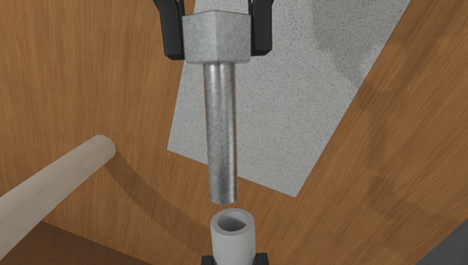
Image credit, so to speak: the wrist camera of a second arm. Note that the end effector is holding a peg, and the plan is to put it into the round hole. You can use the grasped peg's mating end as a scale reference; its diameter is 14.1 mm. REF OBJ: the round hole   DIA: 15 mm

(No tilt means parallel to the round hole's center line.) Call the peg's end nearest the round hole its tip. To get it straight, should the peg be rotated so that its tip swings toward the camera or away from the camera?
Away from the camera
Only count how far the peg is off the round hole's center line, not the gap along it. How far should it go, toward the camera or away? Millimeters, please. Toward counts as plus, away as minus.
+5 mm
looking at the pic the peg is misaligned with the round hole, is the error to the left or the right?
to the left
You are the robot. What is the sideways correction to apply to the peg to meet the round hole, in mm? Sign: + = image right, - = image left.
+3 mm
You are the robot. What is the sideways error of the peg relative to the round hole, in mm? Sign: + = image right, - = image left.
-3 mm
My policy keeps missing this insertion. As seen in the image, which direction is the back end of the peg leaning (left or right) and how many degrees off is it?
Right, 2 degrees
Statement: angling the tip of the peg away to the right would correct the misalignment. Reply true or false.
true
